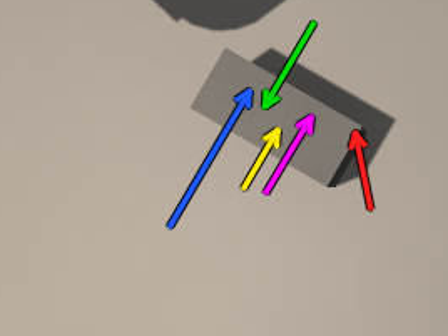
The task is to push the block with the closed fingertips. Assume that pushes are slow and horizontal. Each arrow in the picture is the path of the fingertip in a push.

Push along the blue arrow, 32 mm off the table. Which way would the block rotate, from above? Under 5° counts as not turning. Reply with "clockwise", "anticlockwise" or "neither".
clockwise
